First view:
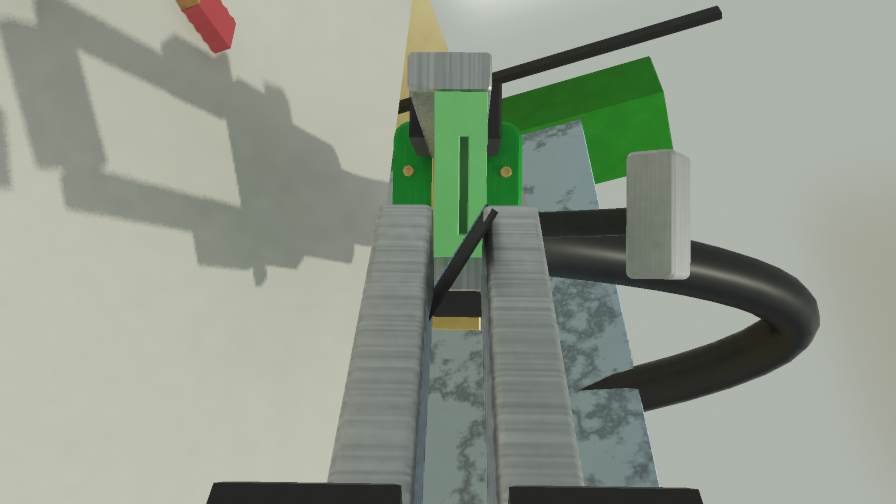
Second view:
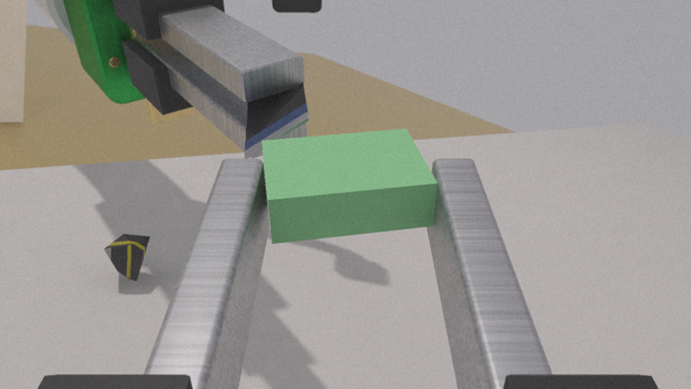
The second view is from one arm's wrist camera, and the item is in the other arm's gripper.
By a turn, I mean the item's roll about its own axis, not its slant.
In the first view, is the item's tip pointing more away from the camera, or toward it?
away
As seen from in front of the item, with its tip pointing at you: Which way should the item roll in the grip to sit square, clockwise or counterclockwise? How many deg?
clockwise, 32°
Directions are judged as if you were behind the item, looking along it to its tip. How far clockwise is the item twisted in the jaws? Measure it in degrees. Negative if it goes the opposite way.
32
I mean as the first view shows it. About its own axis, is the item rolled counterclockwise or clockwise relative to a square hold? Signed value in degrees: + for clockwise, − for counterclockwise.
32
